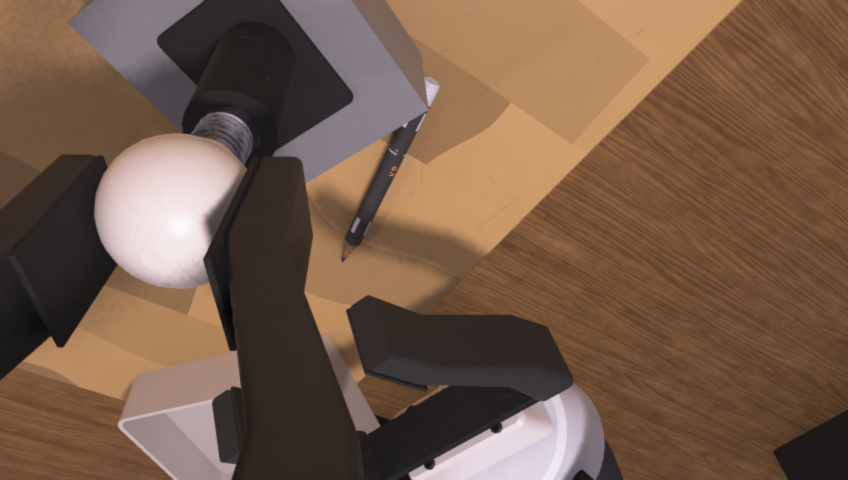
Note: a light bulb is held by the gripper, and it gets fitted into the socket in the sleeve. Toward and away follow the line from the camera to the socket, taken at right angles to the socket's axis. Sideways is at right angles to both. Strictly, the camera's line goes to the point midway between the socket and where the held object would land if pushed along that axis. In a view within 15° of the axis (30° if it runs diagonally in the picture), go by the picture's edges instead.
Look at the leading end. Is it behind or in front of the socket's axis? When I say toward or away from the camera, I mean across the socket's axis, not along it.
in front

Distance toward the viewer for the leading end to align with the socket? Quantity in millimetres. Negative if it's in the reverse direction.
-4

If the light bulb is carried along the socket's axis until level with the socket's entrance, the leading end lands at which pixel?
(232, 117)

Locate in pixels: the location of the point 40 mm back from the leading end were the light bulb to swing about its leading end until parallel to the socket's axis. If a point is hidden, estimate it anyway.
(188, 240)

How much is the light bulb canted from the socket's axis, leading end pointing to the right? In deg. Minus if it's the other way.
+6

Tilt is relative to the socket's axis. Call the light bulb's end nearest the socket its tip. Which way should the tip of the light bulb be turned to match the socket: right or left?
Left

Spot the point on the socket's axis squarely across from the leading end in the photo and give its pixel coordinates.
(224, 151)

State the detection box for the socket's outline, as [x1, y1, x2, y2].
[201, 107, 259, 157]

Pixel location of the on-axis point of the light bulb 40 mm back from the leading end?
(167, 234)

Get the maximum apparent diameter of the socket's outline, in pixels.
60 px

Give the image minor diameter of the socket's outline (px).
48 px

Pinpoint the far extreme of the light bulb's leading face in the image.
(218, 156)

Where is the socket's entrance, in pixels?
(230, 132)

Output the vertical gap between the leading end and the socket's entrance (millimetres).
9 mm

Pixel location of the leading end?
(226, 136)

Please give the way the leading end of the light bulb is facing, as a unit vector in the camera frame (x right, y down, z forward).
[0.03, -0.61, 0.79]

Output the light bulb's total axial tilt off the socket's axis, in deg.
6°
